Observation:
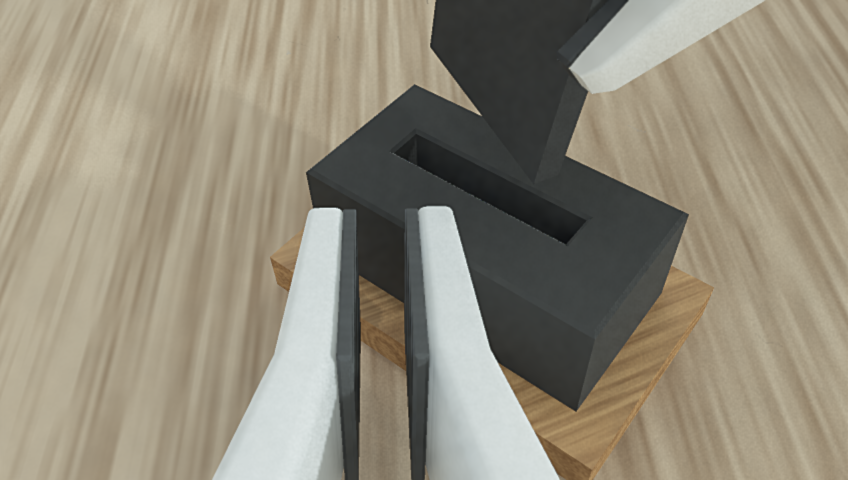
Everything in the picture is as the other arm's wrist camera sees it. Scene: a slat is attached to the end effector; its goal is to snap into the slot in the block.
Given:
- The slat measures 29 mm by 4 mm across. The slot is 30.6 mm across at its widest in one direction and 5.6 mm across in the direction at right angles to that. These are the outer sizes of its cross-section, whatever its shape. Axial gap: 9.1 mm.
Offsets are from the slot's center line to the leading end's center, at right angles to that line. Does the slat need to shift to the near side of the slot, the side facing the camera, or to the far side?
near
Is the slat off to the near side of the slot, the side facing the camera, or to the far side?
far
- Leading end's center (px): (490,108)
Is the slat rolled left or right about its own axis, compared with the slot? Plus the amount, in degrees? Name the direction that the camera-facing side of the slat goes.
Left, 24°
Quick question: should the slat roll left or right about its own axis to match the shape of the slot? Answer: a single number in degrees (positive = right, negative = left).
24
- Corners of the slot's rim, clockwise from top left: (393,150), (416,131), (587,217), (566,242)
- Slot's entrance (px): (486,182)
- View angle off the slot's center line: 45°
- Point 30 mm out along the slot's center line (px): (495,1)
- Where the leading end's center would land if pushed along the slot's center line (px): (487,155)
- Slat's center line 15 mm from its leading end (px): (509,23)
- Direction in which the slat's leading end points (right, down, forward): [-0.09, 0.57, 0.81]
